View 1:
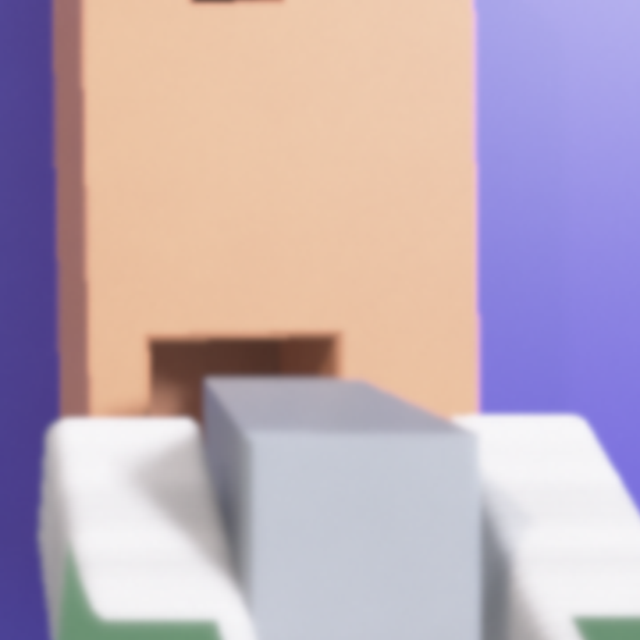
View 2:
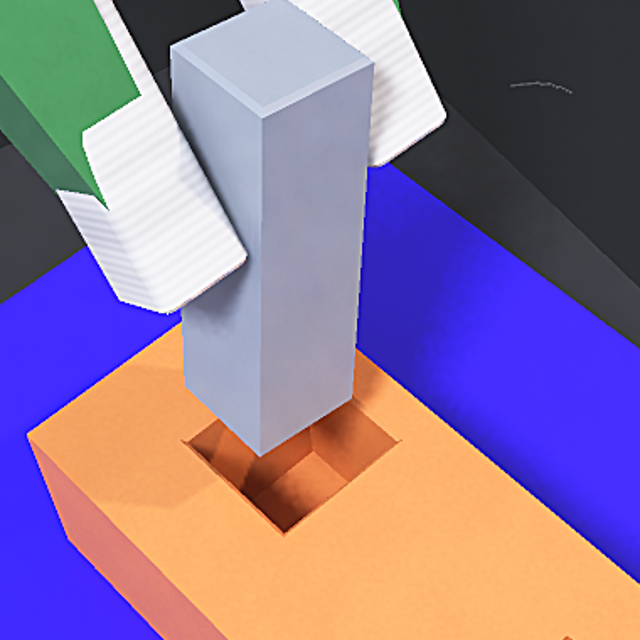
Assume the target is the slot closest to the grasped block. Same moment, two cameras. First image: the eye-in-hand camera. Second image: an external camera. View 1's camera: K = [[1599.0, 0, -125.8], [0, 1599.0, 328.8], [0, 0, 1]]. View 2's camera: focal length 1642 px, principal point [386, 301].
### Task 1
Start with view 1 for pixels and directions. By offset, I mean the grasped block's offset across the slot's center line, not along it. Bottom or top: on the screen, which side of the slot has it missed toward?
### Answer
bottom
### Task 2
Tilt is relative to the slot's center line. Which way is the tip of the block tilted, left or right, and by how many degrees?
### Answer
Right, 9 degrees
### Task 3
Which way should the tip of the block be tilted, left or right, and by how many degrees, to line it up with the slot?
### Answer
Left, 9 degrees
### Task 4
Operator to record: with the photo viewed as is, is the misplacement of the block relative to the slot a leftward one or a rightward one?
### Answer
Rightward
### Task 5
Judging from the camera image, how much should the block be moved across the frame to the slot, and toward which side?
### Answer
1.4 mm toward the left
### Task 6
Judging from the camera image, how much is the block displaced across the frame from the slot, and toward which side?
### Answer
1.4 mm toward the right
